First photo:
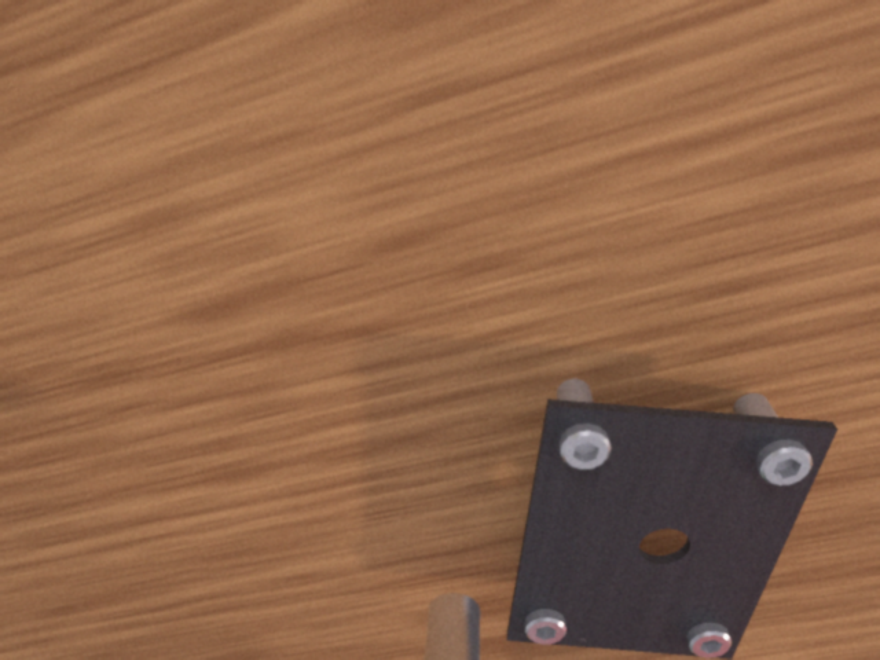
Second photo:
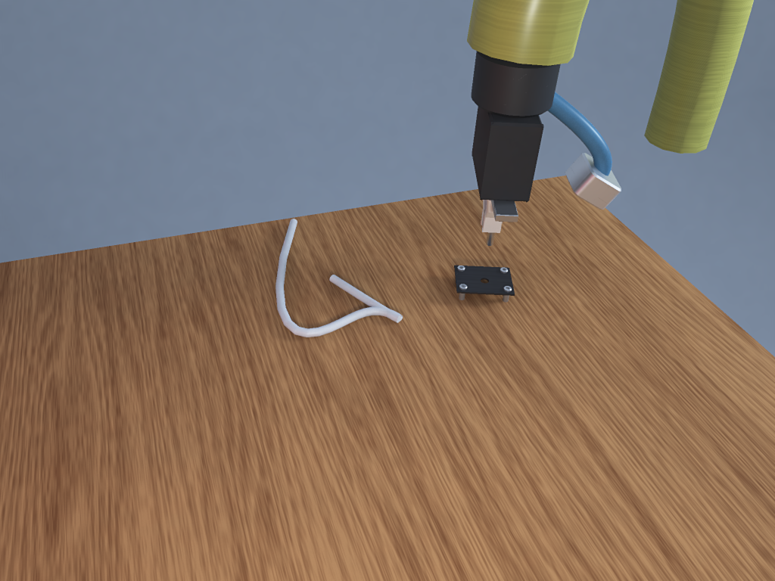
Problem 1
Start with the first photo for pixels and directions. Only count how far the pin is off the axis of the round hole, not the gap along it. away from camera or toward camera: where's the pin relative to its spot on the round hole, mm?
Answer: toward camera, 12.2 mm

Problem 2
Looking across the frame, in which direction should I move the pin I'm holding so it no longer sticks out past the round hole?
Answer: To the right.

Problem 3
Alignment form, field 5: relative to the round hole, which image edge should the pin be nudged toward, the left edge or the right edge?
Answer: Right edge

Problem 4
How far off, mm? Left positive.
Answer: 28.4 mm
